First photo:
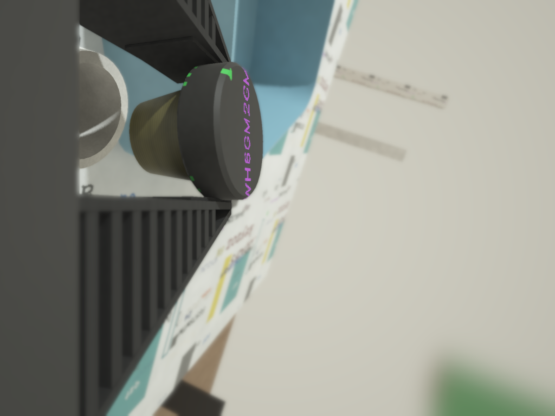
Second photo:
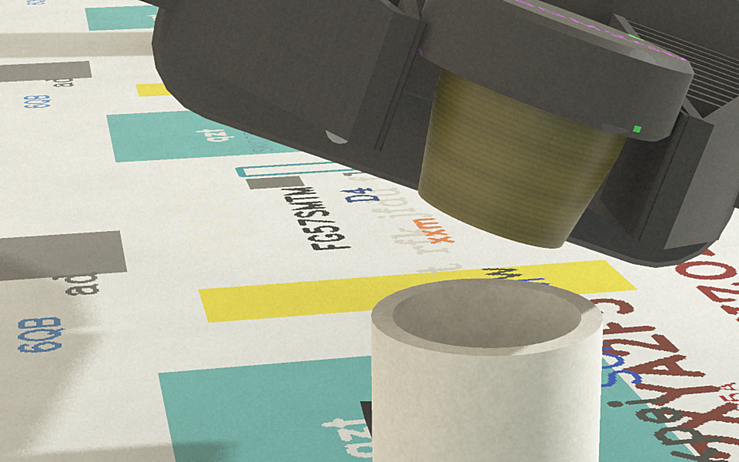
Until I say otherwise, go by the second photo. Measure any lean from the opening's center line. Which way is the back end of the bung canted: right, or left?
It's canted right.
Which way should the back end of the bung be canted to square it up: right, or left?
It should be canted left.
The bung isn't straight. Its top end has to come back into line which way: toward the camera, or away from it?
toward
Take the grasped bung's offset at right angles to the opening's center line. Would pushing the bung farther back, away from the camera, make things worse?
No
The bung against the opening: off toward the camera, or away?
toward the camera
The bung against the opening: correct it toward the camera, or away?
away
